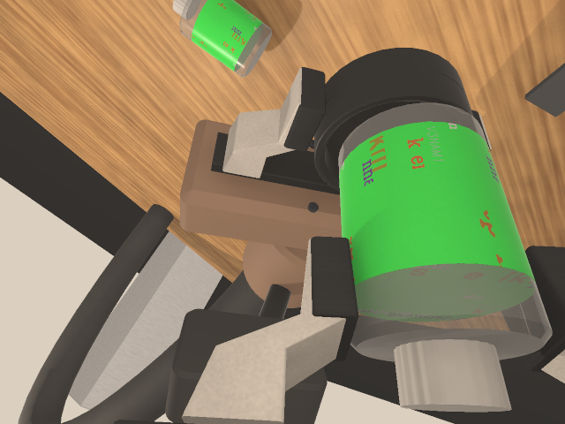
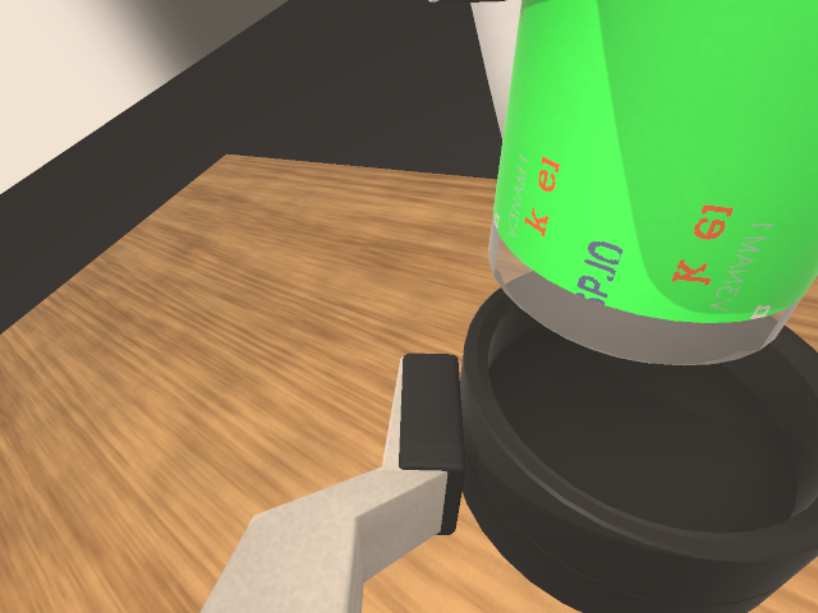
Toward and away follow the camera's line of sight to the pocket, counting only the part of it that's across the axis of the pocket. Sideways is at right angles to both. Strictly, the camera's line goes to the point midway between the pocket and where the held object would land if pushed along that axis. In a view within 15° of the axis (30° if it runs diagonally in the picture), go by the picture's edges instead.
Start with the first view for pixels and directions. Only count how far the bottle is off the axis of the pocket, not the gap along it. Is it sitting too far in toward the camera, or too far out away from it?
Too far in toward the camera

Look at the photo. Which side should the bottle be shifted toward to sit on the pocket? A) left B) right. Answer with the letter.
A

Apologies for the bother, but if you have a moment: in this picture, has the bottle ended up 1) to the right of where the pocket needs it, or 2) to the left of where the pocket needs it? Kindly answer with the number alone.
1
